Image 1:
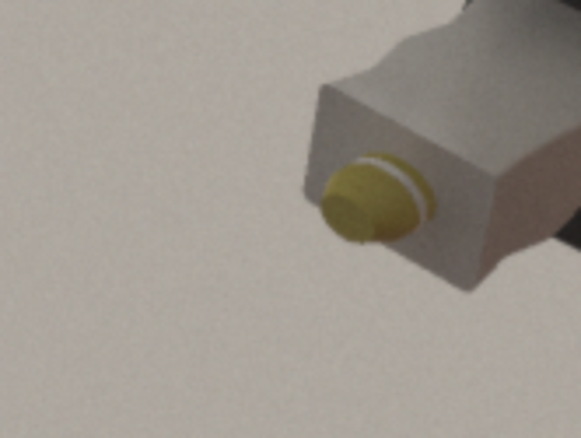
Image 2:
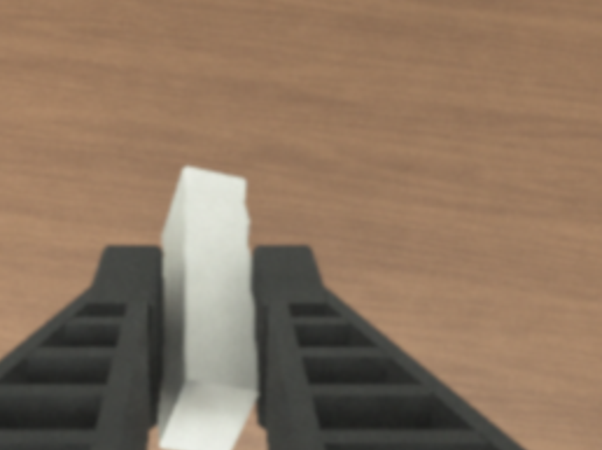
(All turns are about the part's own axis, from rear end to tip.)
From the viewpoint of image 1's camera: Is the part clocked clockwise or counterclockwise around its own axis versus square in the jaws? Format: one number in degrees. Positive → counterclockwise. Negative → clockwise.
16
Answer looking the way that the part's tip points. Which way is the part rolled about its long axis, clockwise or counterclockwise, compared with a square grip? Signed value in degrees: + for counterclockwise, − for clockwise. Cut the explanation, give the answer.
-16
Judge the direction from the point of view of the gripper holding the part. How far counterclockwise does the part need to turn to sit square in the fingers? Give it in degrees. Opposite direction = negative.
16
